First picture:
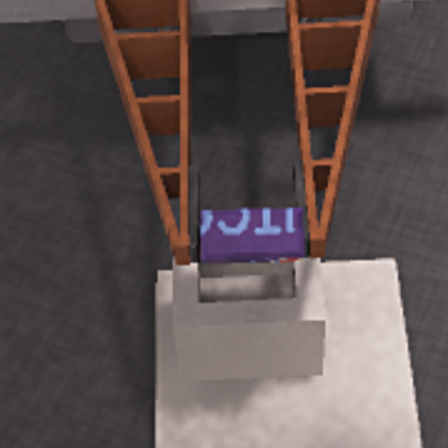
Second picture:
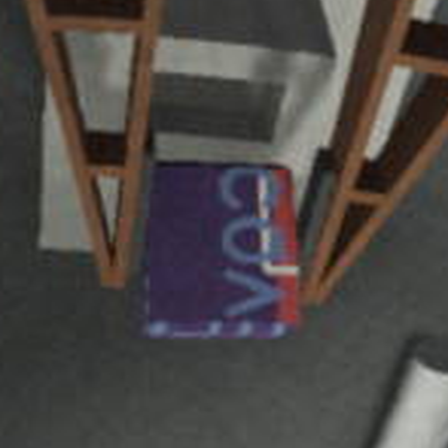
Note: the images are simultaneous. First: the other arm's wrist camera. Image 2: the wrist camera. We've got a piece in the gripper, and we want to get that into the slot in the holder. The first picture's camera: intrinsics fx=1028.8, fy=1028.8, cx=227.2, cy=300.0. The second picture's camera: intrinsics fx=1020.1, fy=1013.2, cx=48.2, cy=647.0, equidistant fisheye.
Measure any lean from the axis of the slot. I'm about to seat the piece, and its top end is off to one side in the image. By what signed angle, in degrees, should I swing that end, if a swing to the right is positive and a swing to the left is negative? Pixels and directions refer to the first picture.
-4°
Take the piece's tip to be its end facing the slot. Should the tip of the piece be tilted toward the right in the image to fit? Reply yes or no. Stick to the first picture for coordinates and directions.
yes
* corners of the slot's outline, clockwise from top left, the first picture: [198, 259], [293, 254], [296, 298], [198, 303]
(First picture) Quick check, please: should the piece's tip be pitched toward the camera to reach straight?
Yes
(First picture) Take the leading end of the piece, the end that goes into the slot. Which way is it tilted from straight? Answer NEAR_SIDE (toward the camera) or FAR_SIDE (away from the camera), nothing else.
FAR_SIDE
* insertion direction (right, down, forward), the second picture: [0.03, -0.93, 0.36]
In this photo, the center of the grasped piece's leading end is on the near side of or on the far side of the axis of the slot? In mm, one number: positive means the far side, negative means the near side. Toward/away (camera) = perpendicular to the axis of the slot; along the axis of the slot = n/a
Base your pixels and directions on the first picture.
+0.2
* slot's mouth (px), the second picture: [205, 106]
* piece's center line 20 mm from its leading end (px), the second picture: [219, 327]
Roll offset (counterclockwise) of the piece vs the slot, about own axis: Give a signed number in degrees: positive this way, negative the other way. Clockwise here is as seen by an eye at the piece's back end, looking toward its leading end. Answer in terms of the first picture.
0
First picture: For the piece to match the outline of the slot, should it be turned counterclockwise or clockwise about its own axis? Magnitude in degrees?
0°
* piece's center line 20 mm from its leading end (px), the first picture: [252, 234]
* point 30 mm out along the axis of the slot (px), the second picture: [221, 270]
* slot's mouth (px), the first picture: [246, 278]
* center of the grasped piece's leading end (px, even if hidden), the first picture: [244, 240]
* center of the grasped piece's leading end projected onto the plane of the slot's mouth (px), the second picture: [205, 105]
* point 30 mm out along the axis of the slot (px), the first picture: [241, 185]
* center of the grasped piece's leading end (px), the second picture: [212, 168]
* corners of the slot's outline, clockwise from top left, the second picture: [133, 69], [287, 84], [271, 144], [125, 130]
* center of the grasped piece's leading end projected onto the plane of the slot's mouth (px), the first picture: [246, 277]
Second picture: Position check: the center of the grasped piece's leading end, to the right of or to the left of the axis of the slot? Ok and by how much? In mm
right, 0.1 mm
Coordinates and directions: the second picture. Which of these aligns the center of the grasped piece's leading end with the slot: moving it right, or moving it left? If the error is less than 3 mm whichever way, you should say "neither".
neither
